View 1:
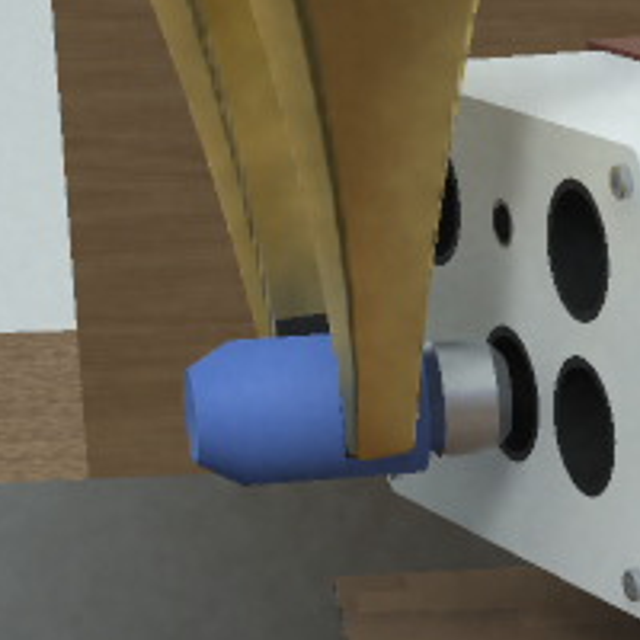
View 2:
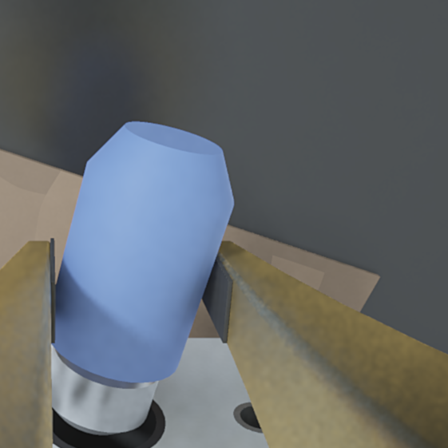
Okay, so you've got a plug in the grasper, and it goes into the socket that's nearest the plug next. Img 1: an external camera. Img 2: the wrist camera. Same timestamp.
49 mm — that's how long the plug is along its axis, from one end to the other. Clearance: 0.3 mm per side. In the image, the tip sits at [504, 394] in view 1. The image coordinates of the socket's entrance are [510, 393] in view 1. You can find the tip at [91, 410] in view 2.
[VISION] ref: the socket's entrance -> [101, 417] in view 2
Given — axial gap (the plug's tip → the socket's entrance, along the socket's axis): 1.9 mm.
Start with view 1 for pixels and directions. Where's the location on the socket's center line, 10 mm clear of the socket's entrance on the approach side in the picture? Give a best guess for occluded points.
[452, 400]

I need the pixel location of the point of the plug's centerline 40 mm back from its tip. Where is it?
[252, 412]

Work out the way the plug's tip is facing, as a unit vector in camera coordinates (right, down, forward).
[0.94, -0.11, 0.33]

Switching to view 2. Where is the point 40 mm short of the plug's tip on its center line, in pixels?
[155, 196]

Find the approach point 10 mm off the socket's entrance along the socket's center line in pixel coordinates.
[103, 368]

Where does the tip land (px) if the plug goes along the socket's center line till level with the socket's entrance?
[90, 419]

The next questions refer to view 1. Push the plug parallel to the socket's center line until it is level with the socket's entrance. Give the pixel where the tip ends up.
[514, 393]

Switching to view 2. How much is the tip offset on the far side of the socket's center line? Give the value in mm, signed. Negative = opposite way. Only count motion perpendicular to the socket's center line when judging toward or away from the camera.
-0.6

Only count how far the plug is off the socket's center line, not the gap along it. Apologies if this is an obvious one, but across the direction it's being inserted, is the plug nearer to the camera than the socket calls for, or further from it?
nearer

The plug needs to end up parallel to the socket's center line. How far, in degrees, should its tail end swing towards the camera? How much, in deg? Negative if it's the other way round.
1.4

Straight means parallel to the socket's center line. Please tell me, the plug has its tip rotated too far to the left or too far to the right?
Too far to the left.

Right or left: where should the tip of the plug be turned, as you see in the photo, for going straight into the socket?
right
